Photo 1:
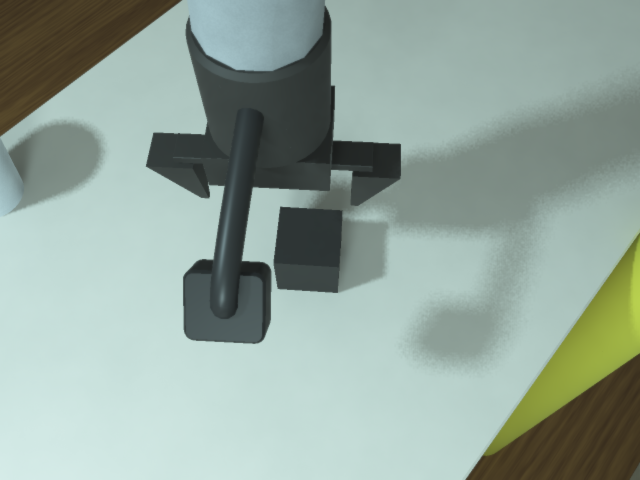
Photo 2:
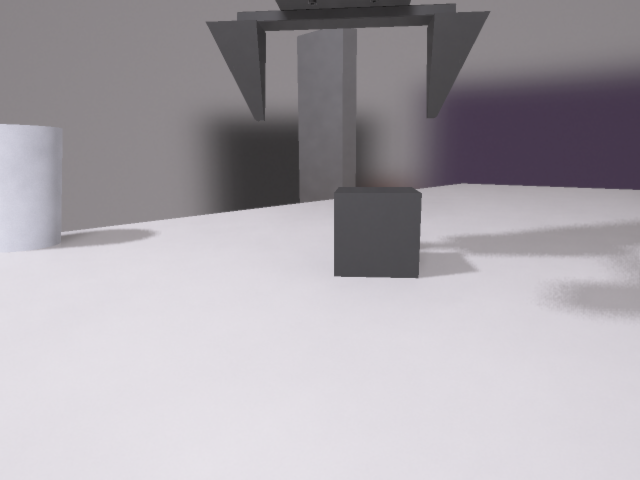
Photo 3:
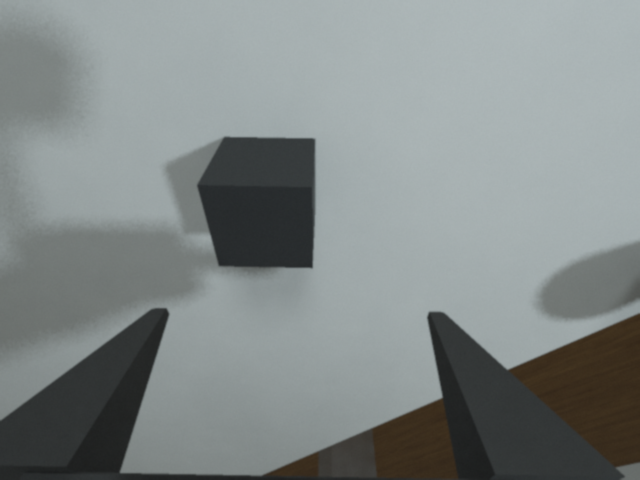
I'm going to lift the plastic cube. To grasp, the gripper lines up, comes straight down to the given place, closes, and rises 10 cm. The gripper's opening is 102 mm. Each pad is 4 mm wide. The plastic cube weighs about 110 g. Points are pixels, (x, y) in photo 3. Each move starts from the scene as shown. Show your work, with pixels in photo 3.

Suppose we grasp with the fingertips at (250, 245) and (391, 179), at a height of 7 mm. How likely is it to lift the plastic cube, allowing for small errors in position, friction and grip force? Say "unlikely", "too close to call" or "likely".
Way in: clear.
The fingers overlap it by 43 mm from their tips.
They meet a corner or a slope.
That's too steep for friction to hold.
Answer: unlikely

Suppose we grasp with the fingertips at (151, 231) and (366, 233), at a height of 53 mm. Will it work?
Way in: clear.
Between the pads: nothing. They close 3 mm short of it.
Answer: No.

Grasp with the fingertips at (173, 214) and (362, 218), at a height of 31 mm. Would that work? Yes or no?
Way in: clear.
The fingers overlap it by 20 mm from their tips.
Width at the pads: 49 mm
Once gripped, the pads press on it head-on.
Weight: about 110 g
Center of mass: (267, 201), 6 mm horizontally from the middle of where it's gripped
The pads can hold that.
Answer: Yes

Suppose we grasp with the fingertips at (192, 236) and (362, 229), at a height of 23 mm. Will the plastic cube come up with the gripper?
Way in: clear.
The fingers overlap it by 27 mm from their tips.
Width at the pads: 49 mm
Once gripped, the pads press on it head-on.
Weight: about 110 g
Center of mass: (267, 201), 25 mm horizontally from the middle of where it's gripped
The pads can hold that.
Answer: Yes.

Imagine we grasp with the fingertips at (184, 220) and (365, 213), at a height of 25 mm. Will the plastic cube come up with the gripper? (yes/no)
Way in: clear.
The fingers overlap it by 25 mm from their tips.
Width at the pads: 50 mm
Once gripped, the pads press on it head-on.
Weight: about 110 g
Center of mass: (267, 201), 11 mm horizontally from the middle of where it's gripped
The pads can hold that.
Answer: yes
